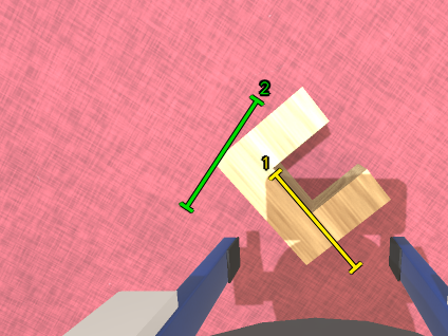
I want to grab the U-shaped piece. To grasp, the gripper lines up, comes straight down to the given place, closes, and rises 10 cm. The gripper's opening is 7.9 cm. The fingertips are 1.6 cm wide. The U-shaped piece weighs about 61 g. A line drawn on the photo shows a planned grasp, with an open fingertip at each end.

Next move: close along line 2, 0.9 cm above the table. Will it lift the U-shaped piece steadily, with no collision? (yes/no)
no
